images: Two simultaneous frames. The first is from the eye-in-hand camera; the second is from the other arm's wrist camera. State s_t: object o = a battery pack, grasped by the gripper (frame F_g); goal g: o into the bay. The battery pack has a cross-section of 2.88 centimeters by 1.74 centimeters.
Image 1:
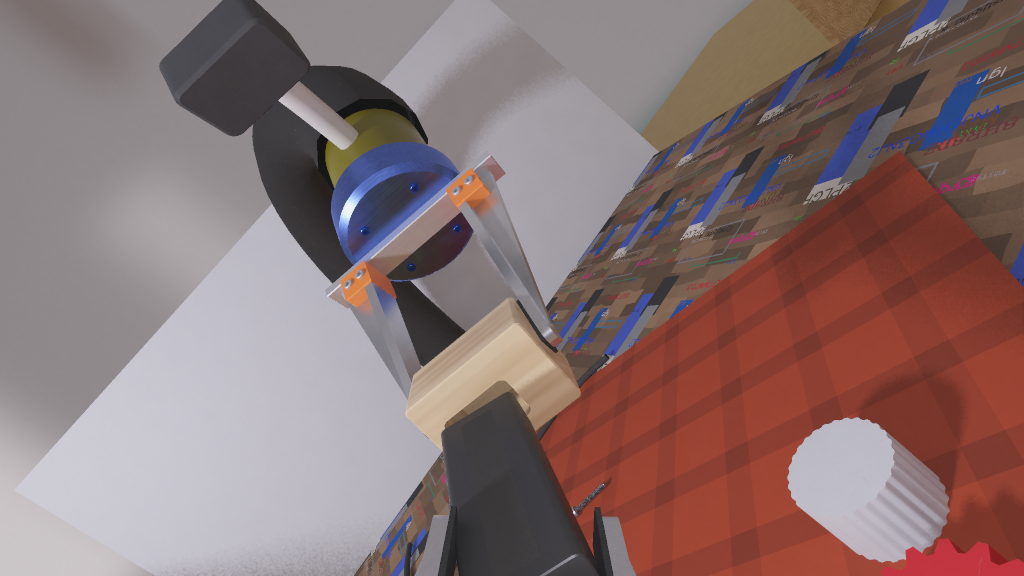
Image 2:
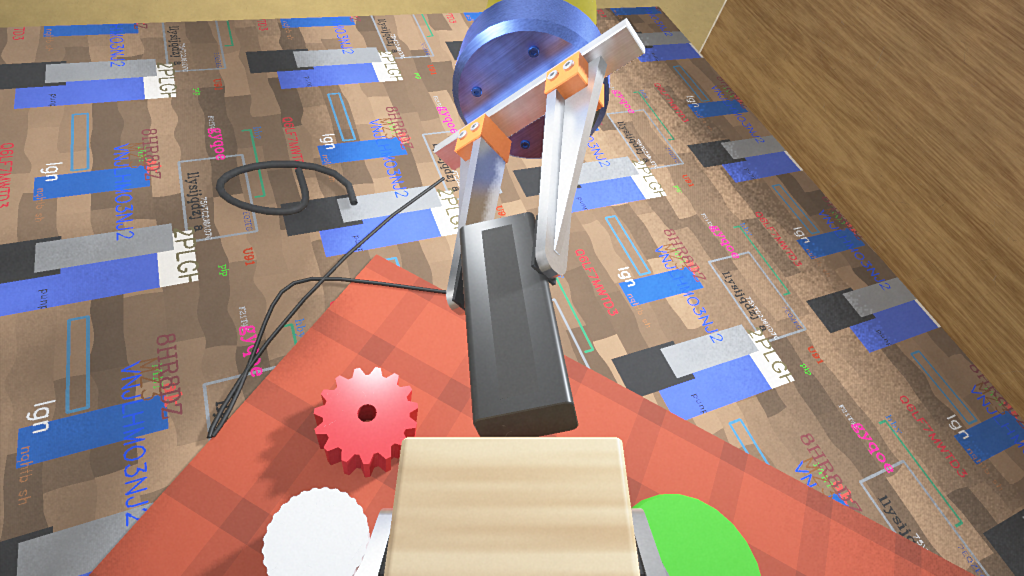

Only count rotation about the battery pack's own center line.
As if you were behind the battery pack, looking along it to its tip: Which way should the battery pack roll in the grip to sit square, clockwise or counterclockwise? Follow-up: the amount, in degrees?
Clockwise, 29 degrees
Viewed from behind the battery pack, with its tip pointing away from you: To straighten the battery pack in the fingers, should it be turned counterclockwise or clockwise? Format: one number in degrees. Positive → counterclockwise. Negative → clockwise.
-29
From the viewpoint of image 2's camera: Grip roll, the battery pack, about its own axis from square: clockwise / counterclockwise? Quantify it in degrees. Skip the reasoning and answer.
Clockwise, 29 degrees
